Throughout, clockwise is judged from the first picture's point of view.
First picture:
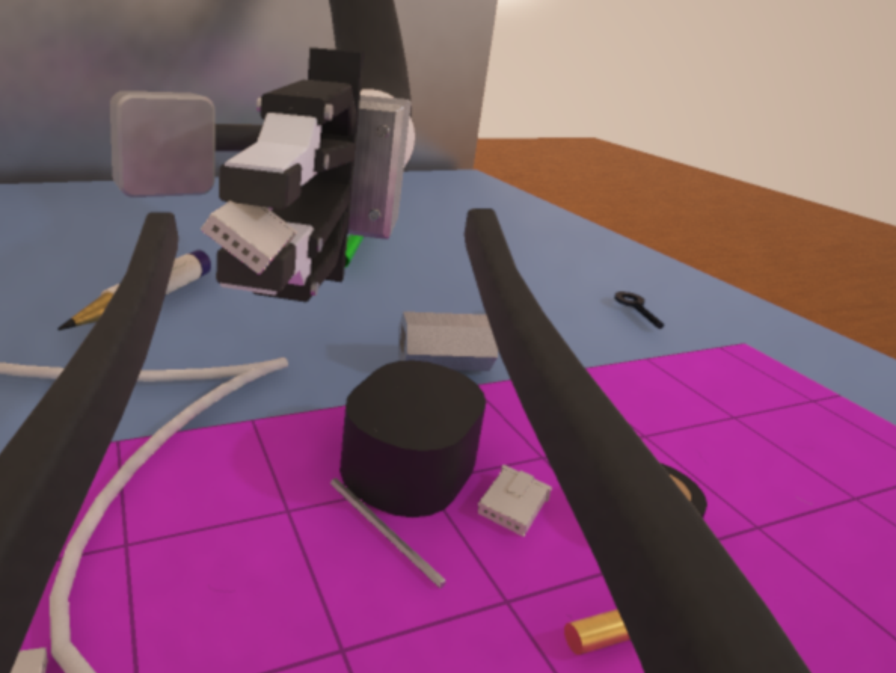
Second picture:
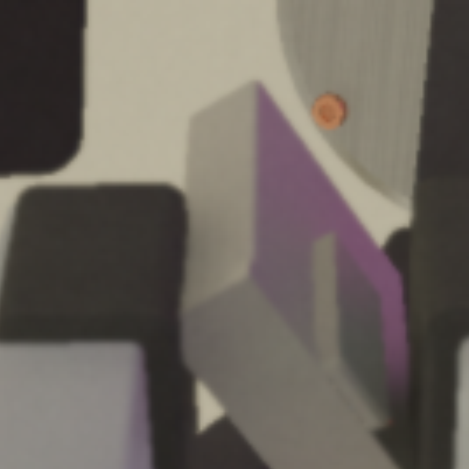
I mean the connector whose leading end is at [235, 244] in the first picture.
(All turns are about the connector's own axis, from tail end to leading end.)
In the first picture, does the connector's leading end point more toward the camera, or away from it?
toward
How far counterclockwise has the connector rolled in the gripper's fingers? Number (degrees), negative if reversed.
-32
